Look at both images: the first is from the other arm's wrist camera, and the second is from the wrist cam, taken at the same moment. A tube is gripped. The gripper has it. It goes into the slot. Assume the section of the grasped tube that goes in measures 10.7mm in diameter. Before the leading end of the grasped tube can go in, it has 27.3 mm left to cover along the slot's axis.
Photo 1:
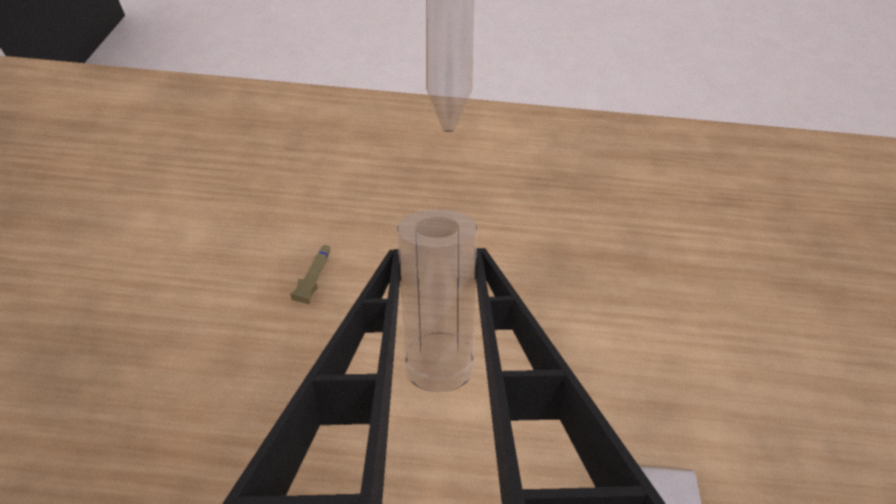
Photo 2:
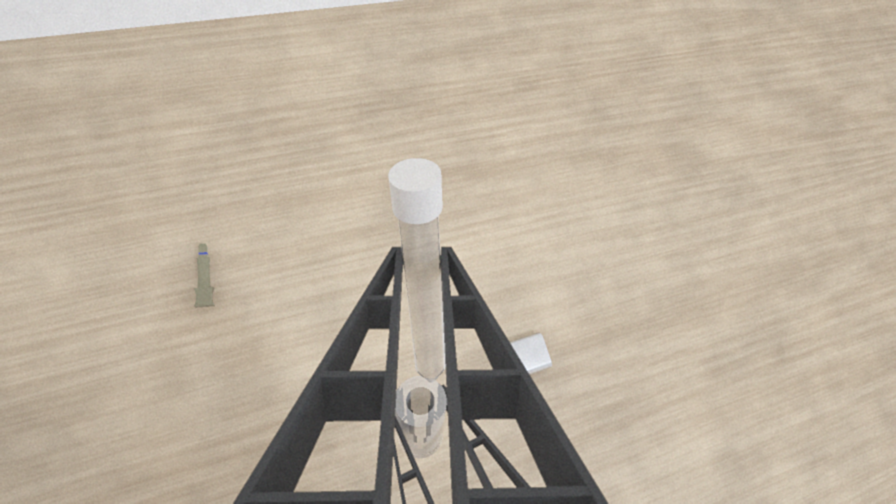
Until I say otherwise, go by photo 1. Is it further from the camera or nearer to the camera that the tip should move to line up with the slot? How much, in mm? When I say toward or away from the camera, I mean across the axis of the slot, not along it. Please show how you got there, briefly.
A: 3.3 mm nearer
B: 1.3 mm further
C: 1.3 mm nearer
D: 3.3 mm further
Photo 1: tip at (448, 131), slot at (437, 226)
Photo 2: tip at (431, 379), slot at (420, 400)
Let g be the gap along the axis, d the offset away from photo 1's camera, and s the offset to the right in photo 1
s ≈ 3.2 mm
In photo 1 it looks 22.6 mm out along the axis: 0.88 g + 0.47 d - 0.01 s = 22.6
In photo 2 it looks 7.4 mm out along the axis: 0.33 g + 0.87 d + 0.38 s = 7.4
Solving: g = 27.5 mm, d = -3.3 mm
So: D

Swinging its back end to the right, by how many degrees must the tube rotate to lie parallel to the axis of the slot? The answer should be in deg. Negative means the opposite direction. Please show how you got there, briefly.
Tip at (448, 131)
20 mm back along its center line: (449, 40)
If it were straight, that would be at (448, 42)
The difference has a component of 1.7 px to the right
At about 4.51 px/mm, that's 1.7 / 4.51 = 0.4 mm
Its back end leans asin(0.4 / 20) = 1° that way, so its tip points to the left
So: -1

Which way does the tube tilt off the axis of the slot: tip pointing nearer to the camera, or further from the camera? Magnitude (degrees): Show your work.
If it were straight, the tube would be seen about 72° from end-on
It's seen about 82° from end-on
Its back end leans 82 - 72 = 10° further from the camera, so its tip points nearer to the camera
So: 10° nearer

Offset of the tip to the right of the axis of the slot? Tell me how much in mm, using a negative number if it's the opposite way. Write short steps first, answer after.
Tip at (448, 131), slot at (437, 226)
Gap along the axis ≈ 27.3 mm
Pushed straight in, it lands at (449, 232)
Its miss has a component of 12.0 px to the right
Scale that way ≈ 3.79 px/mm
Offset = 12.0 / 3.79 = 3.2 mm
So: 3.2

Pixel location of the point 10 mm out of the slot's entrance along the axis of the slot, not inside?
(436, 192)

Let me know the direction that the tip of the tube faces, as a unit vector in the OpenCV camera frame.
[-0.01, 0.94, 0.34]

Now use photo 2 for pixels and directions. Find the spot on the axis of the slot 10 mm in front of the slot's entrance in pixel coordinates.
(420, 392)

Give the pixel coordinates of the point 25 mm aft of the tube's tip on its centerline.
(428, 339)

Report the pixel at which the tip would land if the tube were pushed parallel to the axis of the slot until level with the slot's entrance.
(430, 404)

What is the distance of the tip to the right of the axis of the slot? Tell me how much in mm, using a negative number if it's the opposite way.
4.1

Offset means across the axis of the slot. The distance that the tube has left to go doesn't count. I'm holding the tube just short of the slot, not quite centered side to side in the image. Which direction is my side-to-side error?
Rightward.
